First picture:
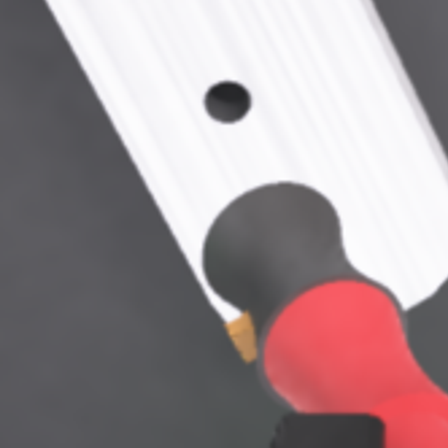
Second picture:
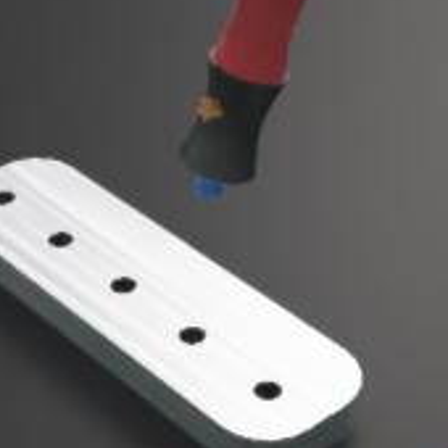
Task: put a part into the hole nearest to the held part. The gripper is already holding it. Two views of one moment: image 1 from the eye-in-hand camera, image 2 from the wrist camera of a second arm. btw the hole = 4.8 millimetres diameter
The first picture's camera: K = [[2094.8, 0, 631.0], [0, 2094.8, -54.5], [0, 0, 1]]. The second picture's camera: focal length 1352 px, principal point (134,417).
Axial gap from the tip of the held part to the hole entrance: 27.4 mm
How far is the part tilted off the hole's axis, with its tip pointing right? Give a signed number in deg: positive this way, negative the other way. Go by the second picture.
-17
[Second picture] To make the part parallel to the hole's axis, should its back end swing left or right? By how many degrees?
Left, 17°
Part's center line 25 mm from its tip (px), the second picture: (256,44)
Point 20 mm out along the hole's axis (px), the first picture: (219,195)
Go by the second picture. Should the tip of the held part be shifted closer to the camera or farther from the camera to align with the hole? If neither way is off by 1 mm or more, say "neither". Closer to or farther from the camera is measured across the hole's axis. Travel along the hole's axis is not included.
Closer
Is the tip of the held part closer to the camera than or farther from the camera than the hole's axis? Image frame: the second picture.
Farther
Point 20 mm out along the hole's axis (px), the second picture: (190,239)
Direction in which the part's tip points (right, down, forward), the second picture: [-0.25, 0.75, 0.62]
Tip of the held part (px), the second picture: (207,190)
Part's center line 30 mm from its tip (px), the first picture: (367,401)
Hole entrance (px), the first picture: (227,102)
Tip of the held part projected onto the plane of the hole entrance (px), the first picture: (262,88)
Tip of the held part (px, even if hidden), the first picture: (255,219)
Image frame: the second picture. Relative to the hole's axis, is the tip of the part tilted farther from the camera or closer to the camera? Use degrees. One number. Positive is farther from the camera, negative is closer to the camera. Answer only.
-4
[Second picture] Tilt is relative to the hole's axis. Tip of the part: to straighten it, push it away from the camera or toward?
Away
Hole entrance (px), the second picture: (192,335)
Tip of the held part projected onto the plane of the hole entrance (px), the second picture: (209,326)
